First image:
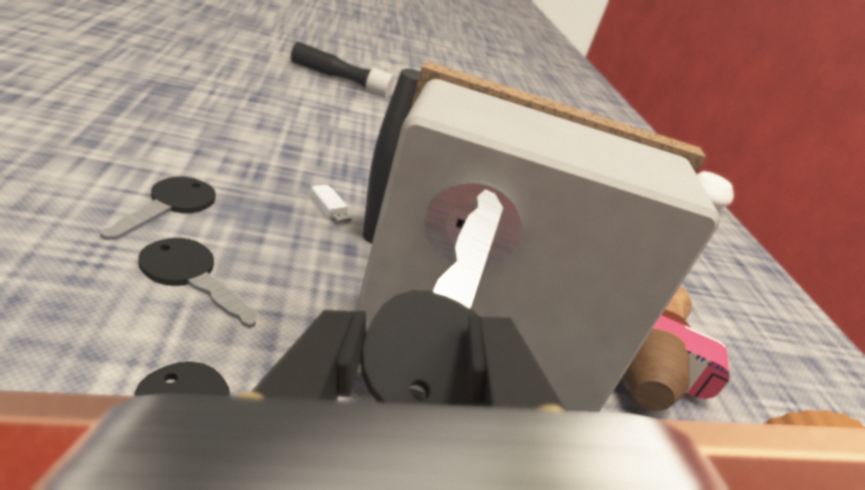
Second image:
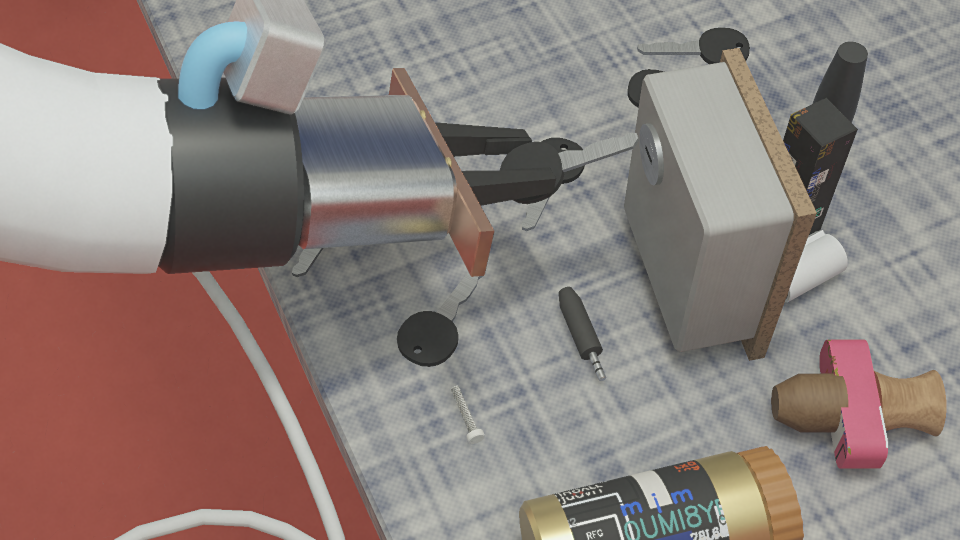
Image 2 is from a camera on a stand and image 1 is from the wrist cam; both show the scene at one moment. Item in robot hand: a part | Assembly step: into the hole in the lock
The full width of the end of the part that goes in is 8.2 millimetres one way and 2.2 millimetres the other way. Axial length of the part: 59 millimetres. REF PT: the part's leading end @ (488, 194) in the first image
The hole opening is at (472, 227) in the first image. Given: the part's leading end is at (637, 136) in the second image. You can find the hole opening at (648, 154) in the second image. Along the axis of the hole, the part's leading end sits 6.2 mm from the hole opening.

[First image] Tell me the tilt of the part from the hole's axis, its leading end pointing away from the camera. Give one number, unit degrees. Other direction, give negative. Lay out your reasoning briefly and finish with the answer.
Leading end at (488, 194)
50 mm back along its center line: (424, 374)
If it were straight, that would be at (468, 325)
The difference has a component of 69.0 px further from the camera
At about 4.2 px/mm, that's 69.0 / 4.2 = 16.4 mm
Its tail end leans asin(16.4 / 50) = 19° that way, so its leading end points nearer to the camera
Answer: -19
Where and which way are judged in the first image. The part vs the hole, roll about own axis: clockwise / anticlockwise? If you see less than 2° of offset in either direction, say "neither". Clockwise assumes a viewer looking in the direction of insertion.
clockwise
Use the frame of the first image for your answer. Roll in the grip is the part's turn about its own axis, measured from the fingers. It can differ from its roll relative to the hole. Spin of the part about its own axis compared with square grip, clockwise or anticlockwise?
clockwise
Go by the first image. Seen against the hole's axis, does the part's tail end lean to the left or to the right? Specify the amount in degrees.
left, 7°
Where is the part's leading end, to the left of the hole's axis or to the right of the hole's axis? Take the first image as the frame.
right
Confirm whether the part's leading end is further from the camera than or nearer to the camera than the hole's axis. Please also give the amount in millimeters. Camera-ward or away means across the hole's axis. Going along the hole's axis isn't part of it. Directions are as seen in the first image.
nearer, 13.3 mm
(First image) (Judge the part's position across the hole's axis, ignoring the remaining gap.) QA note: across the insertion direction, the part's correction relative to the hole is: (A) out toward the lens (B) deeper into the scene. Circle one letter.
B
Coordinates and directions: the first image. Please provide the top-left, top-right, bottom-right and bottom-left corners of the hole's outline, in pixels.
(458, 218), (490, 228), (487, 236), (455, 226)
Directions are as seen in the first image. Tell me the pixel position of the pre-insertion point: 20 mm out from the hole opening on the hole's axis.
(464, 269)
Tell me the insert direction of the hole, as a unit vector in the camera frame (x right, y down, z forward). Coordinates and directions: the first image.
[0.15, -0.51, 0.84]
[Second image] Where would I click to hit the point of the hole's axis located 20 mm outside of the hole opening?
(602, 162)
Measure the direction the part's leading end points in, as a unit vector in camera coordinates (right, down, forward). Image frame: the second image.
[0.93, -0.30, -0.21]
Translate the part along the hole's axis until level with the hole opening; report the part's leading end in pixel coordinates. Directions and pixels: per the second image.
(652, 134)
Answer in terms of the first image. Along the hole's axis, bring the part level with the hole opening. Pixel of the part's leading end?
(490, 183)
